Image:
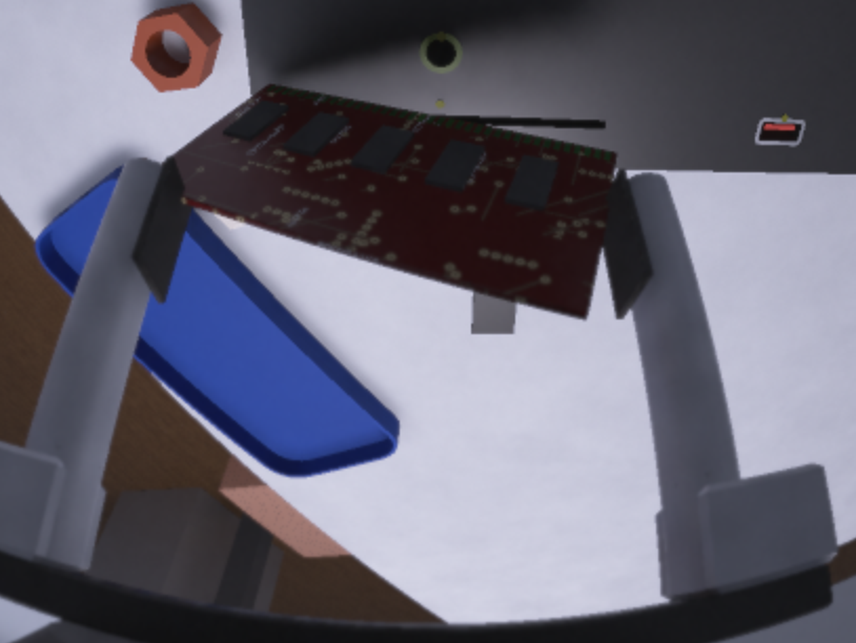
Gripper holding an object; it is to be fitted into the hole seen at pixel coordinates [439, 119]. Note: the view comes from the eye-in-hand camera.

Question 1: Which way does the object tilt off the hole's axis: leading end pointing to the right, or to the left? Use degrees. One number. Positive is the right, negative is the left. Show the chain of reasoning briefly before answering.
Leading end at (429, 117)
30 mm back along its center line: (369, 194)
If it were straight, that would be at (422, 195)
The difference has a component of 53.4 px to the left
At about 6.06 px/mm, that's 53.4 / 6.06 = 8.8 mm
Its back end leans asin(8.8 / 30) = 17° that way, so its leading end points to the right
Answer: 17

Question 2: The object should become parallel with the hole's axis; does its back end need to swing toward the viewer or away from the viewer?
toward

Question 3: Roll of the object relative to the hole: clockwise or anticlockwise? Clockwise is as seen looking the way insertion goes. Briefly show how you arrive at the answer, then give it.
Across its leading end, its midline runs from (276, 87) to (608, 153)
Matched to the hole, that would run from (276, 91) to (609, 148)
So it's rolled about 2° clockwise
Answer: clockwise

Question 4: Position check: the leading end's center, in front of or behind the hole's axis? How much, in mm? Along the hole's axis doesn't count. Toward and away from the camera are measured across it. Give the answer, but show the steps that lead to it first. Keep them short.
Leading end at (429, 117), hole at (439, 119)
Gap along the axis ≈ 13.1 mm
Pushed straight in, it lands at (431, 92)
Its miss has a component of 26.1 px toward the viewer
Scale that way ≈ 4.0 px/mm
Offset = 26.1 / 4.0 = 6.5 mm
Answer: in front, 6.5 mm
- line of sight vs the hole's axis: 25°
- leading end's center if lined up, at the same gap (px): (438, 145)
